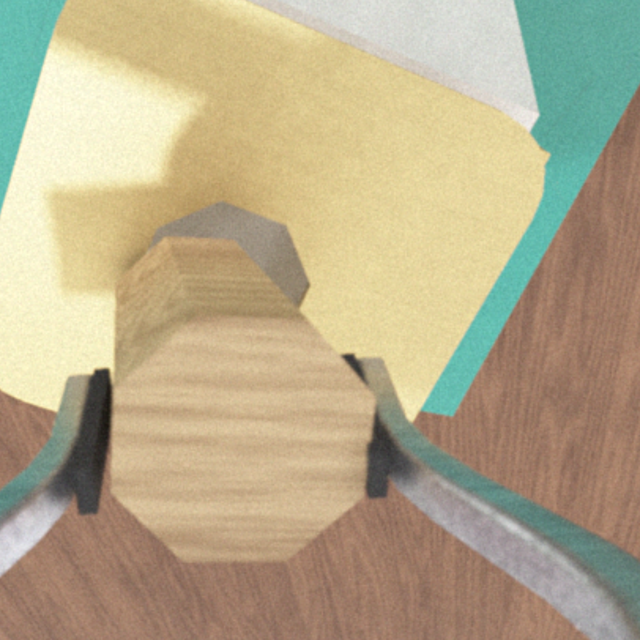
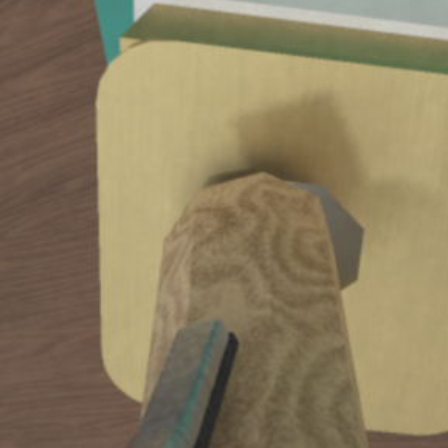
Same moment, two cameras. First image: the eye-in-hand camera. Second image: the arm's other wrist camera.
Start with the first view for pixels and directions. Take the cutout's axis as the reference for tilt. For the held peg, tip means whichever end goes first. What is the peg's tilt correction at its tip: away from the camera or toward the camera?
The tip needs 12° toward the camera.
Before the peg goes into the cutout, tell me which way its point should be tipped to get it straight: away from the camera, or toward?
Toward
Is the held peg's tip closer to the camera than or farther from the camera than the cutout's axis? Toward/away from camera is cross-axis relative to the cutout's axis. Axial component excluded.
farther
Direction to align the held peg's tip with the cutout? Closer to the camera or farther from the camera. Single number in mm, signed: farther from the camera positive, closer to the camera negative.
-5
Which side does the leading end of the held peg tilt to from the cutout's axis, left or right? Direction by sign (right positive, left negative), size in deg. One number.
-5
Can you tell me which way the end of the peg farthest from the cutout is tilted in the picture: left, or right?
Right
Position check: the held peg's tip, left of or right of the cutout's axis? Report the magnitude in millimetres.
left, 5 mm
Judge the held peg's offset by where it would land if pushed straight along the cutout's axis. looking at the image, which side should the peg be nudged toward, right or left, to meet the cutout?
right
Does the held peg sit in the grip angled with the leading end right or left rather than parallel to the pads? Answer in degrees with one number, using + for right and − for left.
-6
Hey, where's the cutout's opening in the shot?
(222, 287)
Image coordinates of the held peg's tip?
(195, 318)
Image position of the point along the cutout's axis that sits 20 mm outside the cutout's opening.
(225, 332)
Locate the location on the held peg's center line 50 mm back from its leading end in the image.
(225, 398)
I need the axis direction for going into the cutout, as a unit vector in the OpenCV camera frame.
[-0.02, -0.49, 0.87]
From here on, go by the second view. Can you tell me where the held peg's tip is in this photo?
(251, 242)
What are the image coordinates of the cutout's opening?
(285, 246)
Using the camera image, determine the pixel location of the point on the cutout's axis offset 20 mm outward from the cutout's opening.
(266, 316)
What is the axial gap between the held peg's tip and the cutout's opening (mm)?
4 mm
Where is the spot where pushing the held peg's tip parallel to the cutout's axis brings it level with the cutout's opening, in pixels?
(255, 230)
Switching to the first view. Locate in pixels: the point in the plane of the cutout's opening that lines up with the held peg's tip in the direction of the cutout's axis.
(195, 310)
